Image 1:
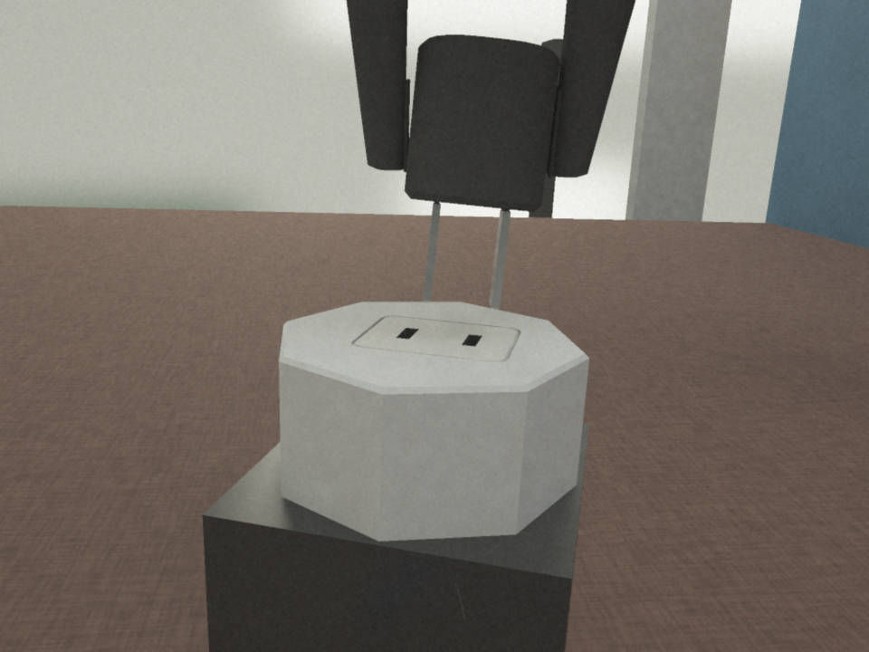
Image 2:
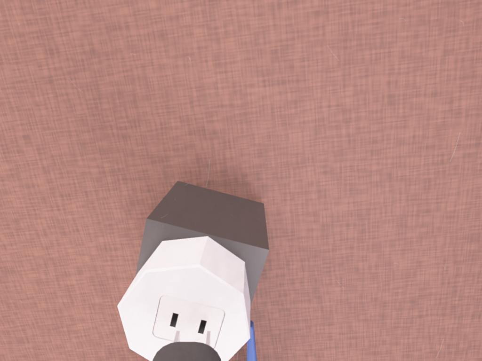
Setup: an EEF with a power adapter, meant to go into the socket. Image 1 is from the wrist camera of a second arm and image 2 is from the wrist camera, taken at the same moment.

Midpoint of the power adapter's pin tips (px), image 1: [460, 303]
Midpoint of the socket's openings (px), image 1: [439, 336]
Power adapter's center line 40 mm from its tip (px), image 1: [484, 84]
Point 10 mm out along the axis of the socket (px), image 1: [441, 285]
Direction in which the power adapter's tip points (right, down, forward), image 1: [-0.10, 0.98, 0.17]
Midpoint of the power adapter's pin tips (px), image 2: [193, 336]
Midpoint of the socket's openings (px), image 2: [188, 323]
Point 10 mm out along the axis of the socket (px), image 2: [183, 341]
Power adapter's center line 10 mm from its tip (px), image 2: [190, 354]
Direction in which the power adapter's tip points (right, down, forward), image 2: [-0.03, -0.18, 0.98]
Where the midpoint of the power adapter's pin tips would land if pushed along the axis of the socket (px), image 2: [196, 325]
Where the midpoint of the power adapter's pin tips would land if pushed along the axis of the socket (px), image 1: [458, 338]

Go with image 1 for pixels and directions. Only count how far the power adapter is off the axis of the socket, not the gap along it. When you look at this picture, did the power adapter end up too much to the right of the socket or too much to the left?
right

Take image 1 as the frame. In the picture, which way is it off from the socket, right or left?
right

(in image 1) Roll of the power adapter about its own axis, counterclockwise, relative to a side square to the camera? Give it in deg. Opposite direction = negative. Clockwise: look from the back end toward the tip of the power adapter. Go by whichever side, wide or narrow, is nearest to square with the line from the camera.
3.0

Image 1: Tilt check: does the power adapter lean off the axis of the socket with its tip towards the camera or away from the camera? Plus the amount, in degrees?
Towards, 6.2 deg

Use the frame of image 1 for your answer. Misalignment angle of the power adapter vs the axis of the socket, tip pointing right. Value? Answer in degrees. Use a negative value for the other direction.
-3.5

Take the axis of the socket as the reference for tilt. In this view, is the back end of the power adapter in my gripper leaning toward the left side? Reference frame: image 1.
No

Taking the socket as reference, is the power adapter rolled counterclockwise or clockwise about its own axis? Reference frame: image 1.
Counterclockwise

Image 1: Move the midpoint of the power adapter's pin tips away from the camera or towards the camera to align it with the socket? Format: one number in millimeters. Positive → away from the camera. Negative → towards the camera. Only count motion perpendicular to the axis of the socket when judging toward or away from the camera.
1

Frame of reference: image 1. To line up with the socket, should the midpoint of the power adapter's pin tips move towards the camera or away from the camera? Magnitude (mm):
Away, 1 mm
